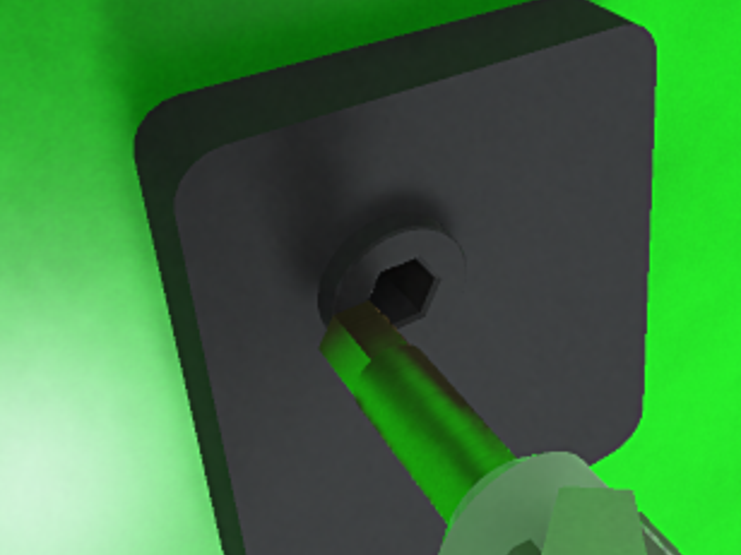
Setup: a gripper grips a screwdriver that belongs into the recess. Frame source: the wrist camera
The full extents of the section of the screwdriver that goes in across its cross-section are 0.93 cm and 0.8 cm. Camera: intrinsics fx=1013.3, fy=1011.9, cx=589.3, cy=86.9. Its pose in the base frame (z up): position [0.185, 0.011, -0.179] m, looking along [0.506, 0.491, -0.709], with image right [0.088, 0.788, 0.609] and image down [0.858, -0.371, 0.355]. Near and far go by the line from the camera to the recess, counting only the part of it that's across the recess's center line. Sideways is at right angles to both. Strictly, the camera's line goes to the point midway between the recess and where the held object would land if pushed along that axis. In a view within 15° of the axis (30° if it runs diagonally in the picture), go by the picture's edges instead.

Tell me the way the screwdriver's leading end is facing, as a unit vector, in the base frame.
[-0.04, 0.00, -1.00]

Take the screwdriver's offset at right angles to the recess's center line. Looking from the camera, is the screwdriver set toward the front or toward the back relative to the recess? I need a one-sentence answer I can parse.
It is set toward the front.

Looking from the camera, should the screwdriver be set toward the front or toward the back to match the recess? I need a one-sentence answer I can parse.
It should be set toward the back.

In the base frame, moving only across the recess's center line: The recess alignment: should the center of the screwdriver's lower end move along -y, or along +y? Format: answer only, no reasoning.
+y

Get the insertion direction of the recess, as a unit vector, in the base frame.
[0.00, 0.00, -1.00]

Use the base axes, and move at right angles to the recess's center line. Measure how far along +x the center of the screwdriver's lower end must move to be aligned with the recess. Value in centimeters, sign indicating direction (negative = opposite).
0.11
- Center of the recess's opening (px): (402, 294)
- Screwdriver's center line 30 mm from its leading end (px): (485, 493)
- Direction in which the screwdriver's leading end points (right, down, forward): [-0.61, -0.39, 0.69]
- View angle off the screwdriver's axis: 46°
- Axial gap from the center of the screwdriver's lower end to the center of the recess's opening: 0.25 cm
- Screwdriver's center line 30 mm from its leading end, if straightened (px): (482, 486)
